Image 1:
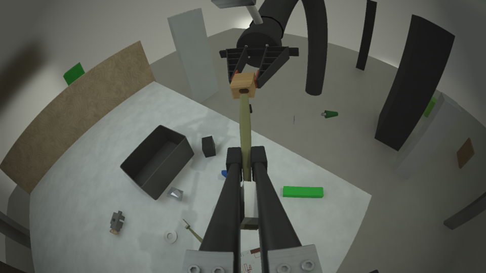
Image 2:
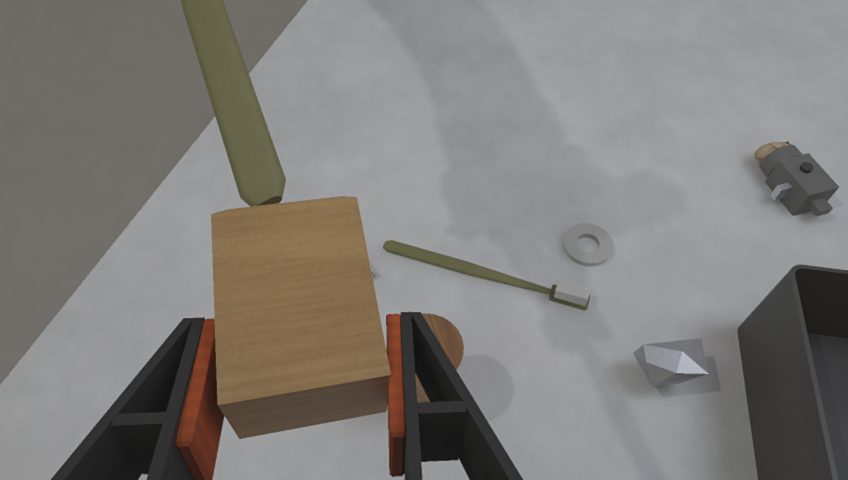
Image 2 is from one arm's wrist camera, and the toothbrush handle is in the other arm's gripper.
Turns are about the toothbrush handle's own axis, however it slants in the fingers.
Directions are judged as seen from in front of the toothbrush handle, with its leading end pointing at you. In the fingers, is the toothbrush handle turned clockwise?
no

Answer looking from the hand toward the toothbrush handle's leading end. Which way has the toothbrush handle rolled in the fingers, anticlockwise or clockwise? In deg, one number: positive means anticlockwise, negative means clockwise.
-14.2

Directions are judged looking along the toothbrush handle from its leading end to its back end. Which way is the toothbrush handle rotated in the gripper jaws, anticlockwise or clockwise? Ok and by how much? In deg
anticlockwise, 14.2°

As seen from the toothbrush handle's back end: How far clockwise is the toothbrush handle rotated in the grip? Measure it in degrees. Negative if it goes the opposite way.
14.2
